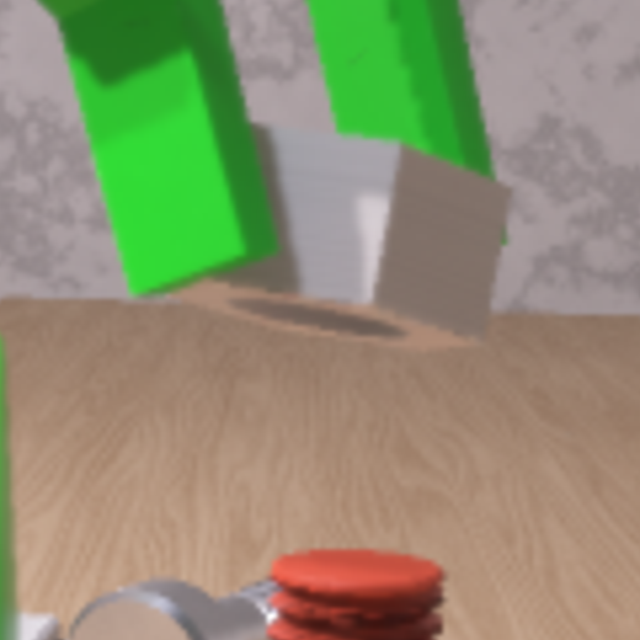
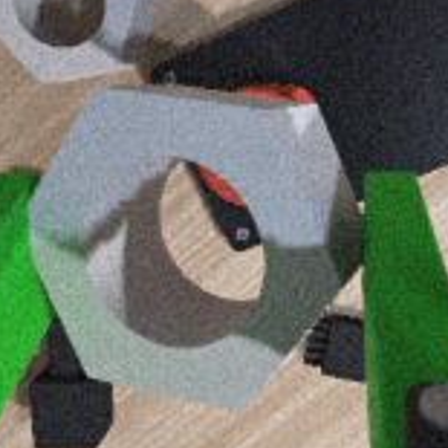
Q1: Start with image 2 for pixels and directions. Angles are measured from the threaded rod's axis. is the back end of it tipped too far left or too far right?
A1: left
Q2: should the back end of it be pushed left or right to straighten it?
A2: right
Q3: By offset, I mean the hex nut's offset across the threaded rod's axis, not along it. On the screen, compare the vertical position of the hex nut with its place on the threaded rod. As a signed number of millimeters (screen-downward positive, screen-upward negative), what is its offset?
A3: +7.9 mm
